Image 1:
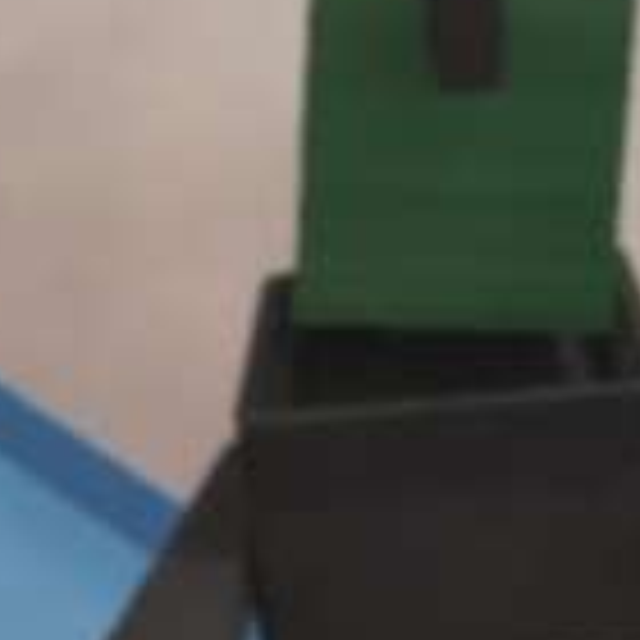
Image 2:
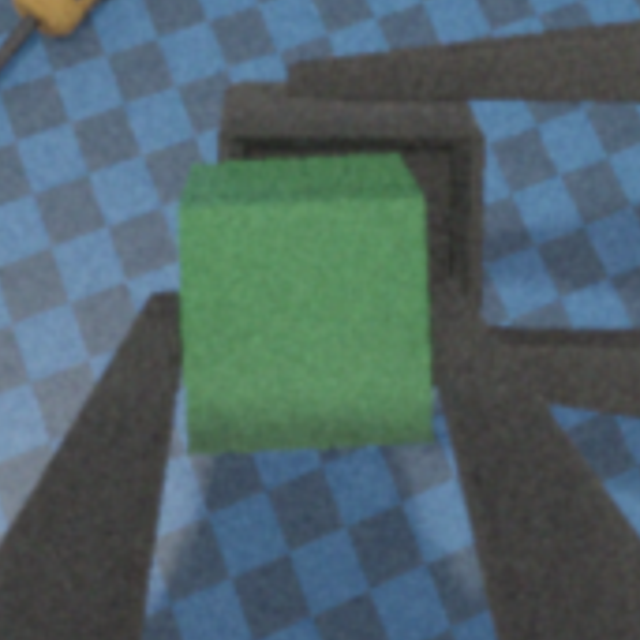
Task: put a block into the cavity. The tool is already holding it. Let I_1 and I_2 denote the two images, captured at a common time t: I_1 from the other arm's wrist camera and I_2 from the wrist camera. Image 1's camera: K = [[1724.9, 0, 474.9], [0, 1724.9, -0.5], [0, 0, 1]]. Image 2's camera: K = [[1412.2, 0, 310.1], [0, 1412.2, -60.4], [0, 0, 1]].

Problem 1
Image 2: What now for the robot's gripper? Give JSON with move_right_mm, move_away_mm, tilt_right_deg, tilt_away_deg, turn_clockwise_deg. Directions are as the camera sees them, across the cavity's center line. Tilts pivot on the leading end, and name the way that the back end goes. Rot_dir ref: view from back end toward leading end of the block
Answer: {"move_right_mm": 6.8, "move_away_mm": 0.3, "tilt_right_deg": -1, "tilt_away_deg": 8, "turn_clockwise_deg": 3}
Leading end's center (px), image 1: (441, 272)
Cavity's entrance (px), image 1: (449, 323)
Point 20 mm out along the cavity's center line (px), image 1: (431, 106)
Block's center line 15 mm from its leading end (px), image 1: (451, 116)
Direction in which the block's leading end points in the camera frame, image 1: [-0.06, 0.98, 0.19]
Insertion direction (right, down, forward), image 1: [0.08, 0.98, 0.19]
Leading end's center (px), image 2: (299, 261)
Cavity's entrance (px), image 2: (350, 252)
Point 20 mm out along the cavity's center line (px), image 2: (358, 312)
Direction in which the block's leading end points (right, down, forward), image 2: [-0.03, 0.00, 1.00]
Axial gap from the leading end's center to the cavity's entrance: 2.4 mm
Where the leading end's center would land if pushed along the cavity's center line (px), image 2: (299, 254)
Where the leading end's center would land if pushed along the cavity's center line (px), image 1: (443, 296)
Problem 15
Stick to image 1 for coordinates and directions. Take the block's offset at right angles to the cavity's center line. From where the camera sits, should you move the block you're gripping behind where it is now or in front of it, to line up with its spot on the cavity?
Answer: In front
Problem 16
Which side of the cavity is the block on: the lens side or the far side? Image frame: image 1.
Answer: the far side
